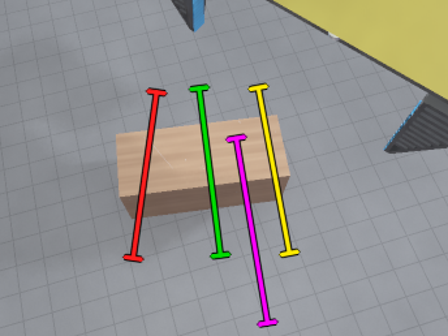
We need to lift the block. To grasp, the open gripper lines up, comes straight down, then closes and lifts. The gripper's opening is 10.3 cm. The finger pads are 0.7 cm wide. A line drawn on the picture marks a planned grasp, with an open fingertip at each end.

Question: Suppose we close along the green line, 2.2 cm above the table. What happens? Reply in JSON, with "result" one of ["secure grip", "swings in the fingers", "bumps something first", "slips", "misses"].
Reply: {"result": "secure grip"}
